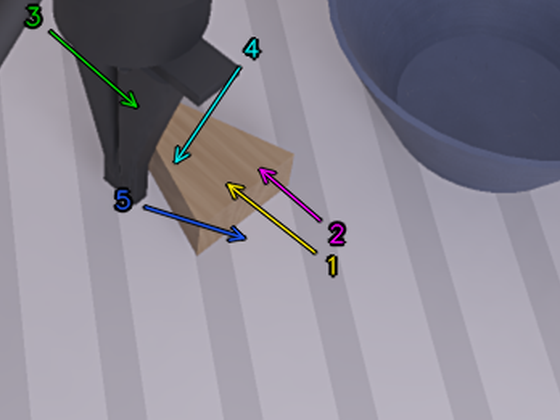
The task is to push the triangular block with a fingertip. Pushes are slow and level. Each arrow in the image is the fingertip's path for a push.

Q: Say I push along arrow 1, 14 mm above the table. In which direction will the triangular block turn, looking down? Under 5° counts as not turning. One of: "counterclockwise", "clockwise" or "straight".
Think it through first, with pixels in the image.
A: The push goes from [314, 252] to [228, 184].
In the image, it goes mostly left.
The center of mass is at [199, 165].
The push's line passes through the center of mass.
Pushing left, through the center of mass, slides it with almost no turn.
Answer: straight
